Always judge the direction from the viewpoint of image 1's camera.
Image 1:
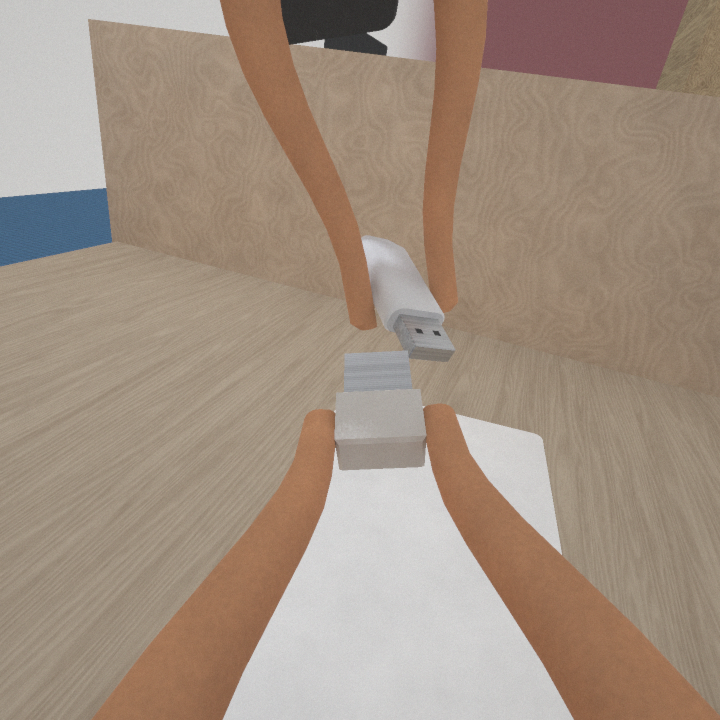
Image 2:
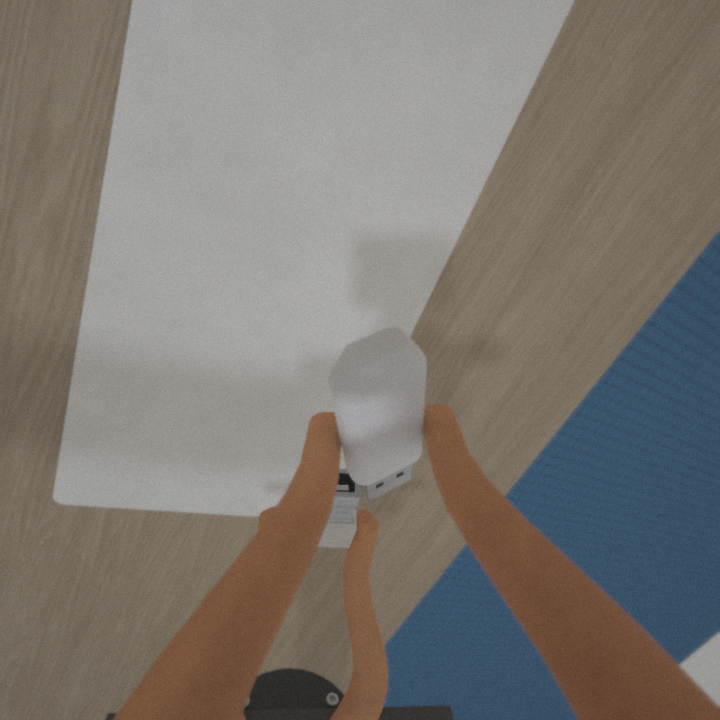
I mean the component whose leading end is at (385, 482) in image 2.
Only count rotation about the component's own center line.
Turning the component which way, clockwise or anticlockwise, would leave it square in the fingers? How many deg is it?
25 degrees anticlockwise

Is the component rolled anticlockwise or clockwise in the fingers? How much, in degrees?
25 degrees clockwise
